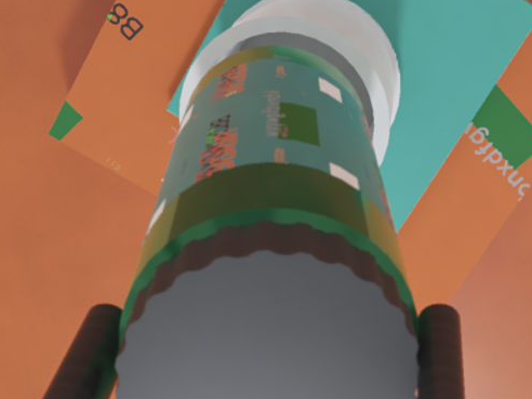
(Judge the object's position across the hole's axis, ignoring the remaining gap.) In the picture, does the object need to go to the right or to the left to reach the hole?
It needs to go to the right.

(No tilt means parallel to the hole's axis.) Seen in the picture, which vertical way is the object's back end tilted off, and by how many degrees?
Down, 5.5°

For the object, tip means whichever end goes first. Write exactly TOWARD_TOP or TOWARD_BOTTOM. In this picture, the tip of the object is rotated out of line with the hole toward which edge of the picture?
TOWARD_TOP

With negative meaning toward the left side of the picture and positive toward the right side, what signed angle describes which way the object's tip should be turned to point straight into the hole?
+8.0°

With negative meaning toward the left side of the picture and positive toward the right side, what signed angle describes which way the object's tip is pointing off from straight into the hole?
-8.0°

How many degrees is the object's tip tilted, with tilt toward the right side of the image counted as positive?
-8.0°
